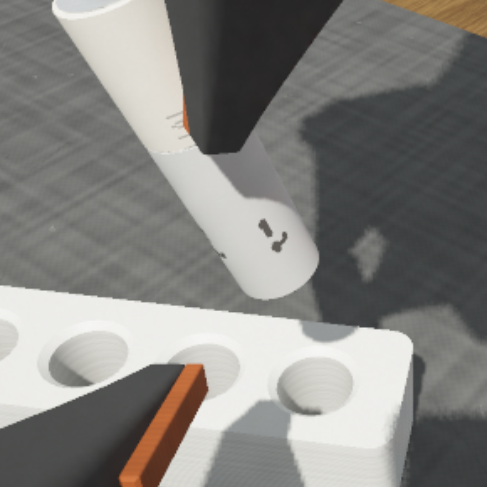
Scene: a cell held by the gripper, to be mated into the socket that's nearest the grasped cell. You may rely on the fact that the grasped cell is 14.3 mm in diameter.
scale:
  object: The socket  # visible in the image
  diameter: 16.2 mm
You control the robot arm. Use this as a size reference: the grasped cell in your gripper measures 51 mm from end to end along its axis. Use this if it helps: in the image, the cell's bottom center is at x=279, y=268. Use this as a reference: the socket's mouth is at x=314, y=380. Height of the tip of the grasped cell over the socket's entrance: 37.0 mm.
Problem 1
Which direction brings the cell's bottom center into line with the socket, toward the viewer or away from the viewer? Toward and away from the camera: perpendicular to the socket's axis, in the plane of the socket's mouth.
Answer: Away
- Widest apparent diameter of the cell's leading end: 85 px
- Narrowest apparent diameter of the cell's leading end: 54 px
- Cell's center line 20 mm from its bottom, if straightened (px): x=261, y=168
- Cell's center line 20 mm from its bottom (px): x=225, y=177
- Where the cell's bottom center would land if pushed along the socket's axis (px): x=304, y=402
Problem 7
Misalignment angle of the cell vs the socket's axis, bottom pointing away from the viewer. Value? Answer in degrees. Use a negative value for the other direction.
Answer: 0
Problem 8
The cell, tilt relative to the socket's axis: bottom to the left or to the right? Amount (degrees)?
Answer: 16° right
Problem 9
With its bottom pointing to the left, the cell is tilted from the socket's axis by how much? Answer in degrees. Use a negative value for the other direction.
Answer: -16
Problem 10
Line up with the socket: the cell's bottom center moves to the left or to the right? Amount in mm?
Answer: 2.8 mm right
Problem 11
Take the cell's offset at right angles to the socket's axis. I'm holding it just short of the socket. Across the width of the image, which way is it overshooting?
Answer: To the left.
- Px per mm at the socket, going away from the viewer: 3.6
